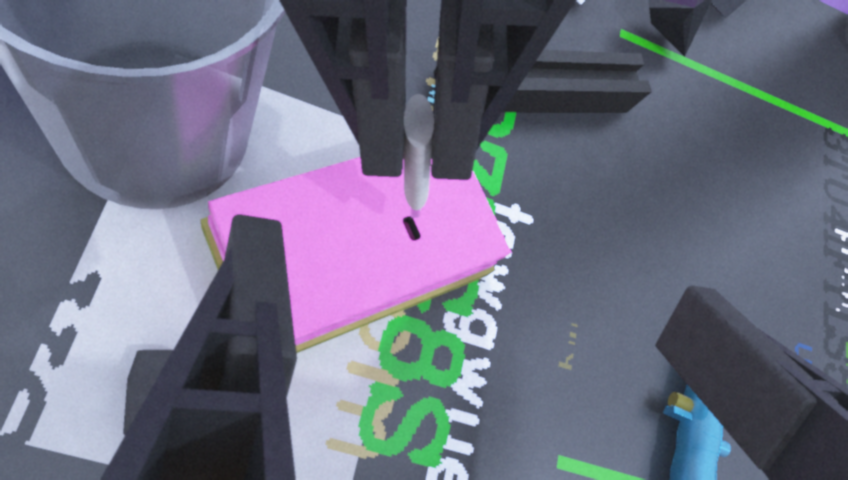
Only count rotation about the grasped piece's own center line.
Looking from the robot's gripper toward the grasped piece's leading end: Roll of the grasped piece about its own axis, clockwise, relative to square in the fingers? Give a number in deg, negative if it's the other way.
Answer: -2.6

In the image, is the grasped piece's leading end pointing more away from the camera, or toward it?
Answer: away
